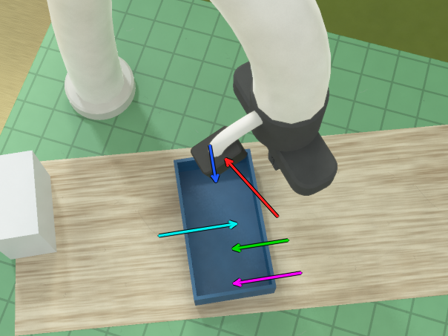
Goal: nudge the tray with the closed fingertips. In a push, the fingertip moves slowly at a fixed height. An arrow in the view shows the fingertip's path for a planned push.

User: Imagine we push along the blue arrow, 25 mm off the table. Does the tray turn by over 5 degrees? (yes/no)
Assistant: no
